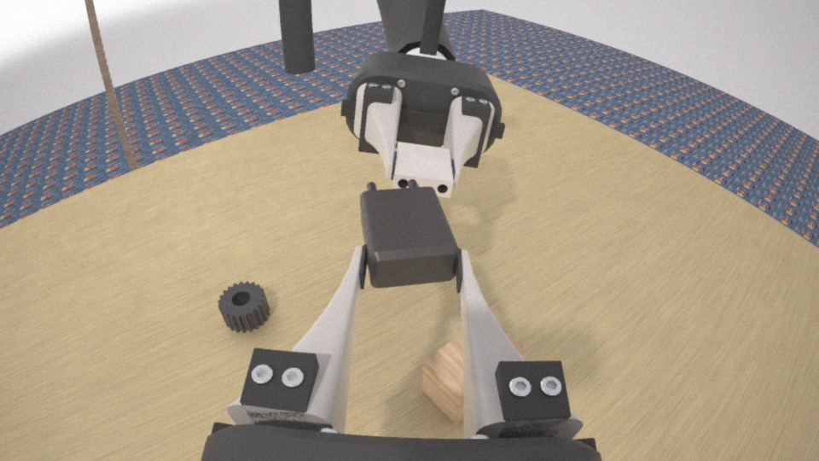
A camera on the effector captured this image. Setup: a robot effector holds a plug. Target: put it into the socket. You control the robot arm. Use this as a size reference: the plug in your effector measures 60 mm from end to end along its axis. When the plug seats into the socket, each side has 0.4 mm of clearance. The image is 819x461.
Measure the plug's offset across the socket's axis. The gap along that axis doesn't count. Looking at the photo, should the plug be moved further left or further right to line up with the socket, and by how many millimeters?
Further right, 14.7 mm
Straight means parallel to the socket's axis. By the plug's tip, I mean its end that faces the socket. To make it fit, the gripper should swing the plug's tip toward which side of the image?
Right
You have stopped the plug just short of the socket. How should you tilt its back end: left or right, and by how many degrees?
Left, 11°
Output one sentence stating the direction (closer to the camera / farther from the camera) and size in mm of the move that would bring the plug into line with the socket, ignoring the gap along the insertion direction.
Move it 3.5 mm farther from the camera.
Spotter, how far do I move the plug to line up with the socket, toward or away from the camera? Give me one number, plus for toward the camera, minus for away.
-3.5 mm
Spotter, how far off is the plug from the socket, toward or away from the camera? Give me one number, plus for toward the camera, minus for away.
+3.5 mm
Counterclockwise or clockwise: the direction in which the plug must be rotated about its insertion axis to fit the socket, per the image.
clockwise
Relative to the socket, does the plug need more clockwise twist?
Yes.
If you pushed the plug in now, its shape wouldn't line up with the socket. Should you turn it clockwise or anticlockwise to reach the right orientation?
Turn it clockwise.
